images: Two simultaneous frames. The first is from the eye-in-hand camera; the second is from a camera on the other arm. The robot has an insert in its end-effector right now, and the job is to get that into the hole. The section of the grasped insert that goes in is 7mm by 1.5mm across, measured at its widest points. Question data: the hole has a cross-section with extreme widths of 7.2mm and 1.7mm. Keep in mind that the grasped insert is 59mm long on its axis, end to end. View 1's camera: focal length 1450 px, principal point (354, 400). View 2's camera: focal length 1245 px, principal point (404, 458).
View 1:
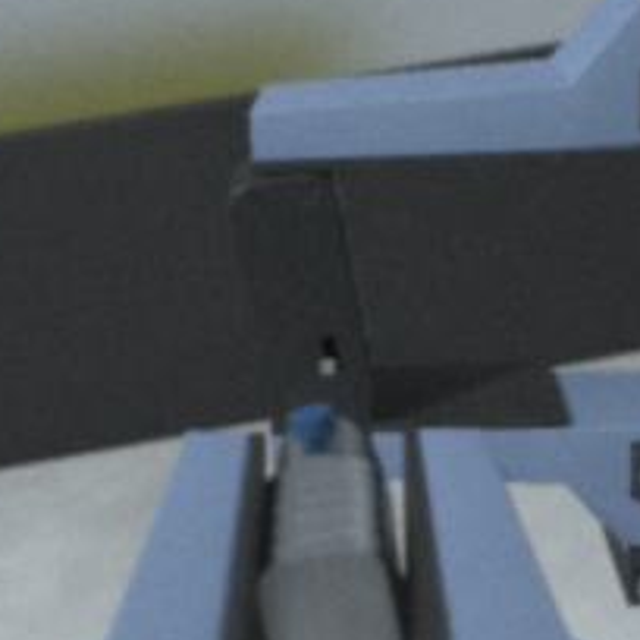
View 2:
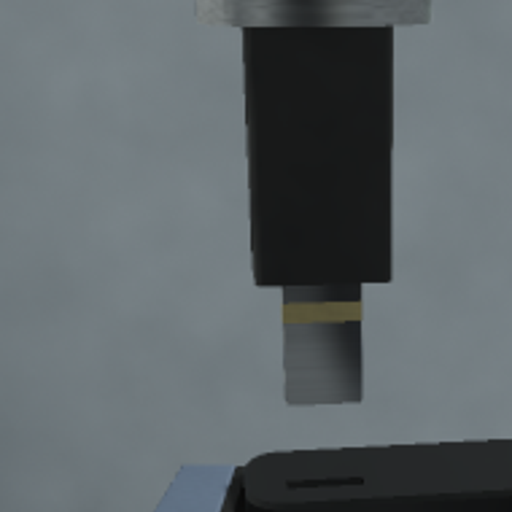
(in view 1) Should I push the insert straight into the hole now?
Yes. It's lined up and straight, so push it straight in.

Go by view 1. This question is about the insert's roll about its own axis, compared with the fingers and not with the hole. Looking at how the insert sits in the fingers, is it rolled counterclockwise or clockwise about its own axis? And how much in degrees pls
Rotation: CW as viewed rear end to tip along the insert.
10.8° counterclockwise
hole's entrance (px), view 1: (333, 365)
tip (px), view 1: (334, 388)
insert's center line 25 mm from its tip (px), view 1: (335, 475)
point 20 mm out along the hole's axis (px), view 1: (334, 426)
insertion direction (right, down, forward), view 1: [-0.02, -0.34, 0.94]
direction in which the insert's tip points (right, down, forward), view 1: [-0.02, -0.34, 0.94]
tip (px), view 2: (323, 401)
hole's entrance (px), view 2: (325, 482)
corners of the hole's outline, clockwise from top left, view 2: (285, 481), (362, 476), (364, 484), (287, 488)
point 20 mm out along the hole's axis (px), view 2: (320, 272)
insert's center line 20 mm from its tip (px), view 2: (319, 179)
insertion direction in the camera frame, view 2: [-0.01, 0.92, 0.39]
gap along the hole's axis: 8.1 mm
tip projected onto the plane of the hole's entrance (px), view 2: (325, 482)
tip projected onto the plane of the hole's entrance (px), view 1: (333, 365)
